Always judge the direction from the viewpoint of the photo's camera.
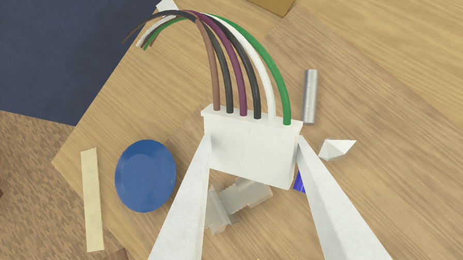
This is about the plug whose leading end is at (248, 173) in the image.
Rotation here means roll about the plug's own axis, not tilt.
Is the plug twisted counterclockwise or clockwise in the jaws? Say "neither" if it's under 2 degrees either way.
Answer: clockwise
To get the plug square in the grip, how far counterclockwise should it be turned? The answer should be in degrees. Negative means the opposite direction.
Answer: 25
